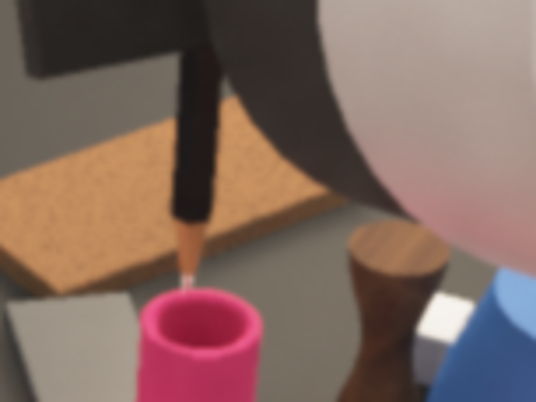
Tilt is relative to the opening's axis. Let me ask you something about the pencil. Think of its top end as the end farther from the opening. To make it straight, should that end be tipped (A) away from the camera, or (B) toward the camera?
A

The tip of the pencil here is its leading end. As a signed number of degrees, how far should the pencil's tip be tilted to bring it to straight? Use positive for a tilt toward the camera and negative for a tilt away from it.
+3°

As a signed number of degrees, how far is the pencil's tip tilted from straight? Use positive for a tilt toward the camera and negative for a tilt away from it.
-3°

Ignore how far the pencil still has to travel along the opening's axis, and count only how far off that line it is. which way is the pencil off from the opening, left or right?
left

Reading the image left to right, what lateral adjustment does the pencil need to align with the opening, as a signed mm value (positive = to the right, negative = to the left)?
+2.8 mm

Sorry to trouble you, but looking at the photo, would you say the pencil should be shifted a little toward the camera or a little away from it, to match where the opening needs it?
toward

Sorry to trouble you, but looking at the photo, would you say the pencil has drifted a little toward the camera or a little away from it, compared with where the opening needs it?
away

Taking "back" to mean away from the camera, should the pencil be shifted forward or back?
forward
